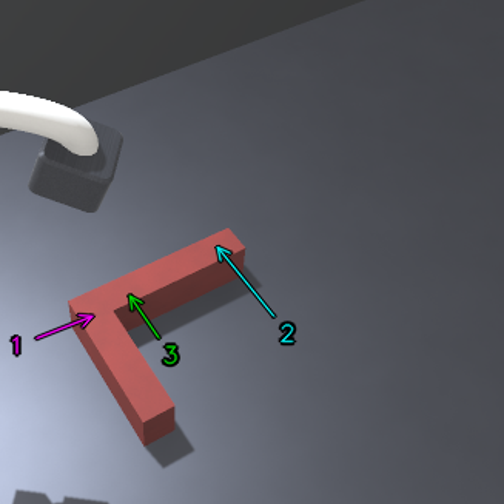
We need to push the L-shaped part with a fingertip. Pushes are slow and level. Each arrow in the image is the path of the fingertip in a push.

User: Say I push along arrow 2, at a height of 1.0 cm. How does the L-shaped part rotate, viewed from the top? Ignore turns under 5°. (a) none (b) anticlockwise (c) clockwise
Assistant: b
